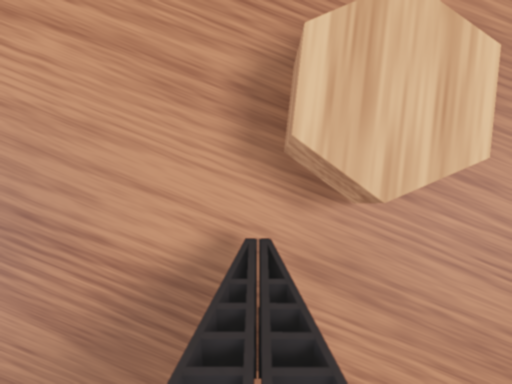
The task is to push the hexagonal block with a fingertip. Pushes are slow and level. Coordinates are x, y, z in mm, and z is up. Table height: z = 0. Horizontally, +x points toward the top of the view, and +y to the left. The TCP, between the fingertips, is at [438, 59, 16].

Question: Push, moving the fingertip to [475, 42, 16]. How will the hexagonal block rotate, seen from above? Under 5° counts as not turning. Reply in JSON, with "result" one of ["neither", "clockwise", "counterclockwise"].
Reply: {"result": "clockwise"}

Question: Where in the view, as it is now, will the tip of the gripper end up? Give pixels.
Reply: [314, 134]

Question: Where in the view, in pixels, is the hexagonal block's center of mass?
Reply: [378, 105]

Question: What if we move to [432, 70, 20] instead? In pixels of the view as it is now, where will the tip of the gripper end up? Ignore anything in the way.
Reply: [215, 289]
